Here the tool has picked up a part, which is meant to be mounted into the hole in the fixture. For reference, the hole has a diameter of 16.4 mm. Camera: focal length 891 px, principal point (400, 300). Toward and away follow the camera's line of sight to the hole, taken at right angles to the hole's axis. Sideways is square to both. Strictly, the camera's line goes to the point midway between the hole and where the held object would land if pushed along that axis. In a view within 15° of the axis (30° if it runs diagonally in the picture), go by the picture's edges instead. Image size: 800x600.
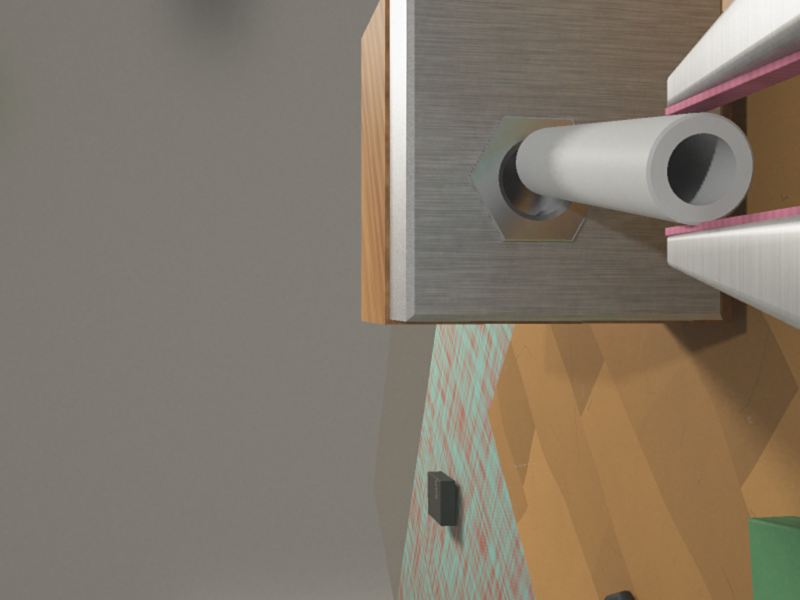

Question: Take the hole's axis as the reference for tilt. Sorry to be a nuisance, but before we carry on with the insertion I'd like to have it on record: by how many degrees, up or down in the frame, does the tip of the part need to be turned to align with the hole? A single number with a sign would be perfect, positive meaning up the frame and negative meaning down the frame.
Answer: -7°
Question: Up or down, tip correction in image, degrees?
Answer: Down 7°
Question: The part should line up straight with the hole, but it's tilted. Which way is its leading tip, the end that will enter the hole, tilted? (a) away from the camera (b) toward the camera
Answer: a
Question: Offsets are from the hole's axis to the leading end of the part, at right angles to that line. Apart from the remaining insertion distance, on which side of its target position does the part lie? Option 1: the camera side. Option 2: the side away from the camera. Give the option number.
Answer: 2
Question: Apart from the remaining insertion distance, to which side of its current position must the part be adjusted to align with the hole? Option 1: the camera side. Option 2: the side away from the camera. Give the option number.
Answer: 1
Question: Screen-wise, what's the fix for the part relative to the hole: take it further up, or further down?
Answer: Take it further down on the screen.
